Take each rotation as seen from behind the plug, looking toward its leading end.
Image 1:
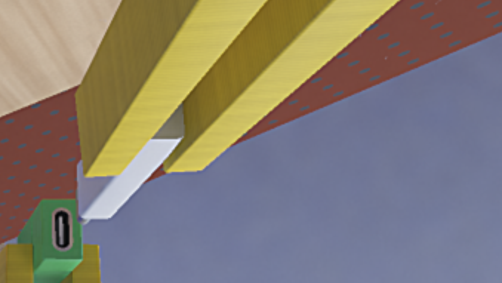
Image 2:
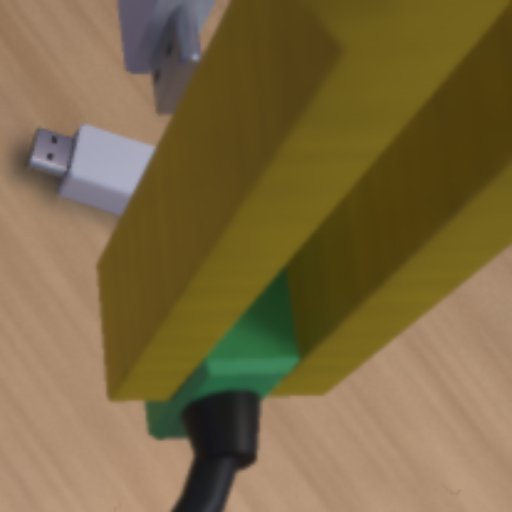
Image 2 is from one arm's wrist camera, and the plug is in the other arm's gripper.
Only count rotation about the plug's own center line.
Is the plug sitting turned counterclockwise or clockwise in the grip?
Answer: Clockwise
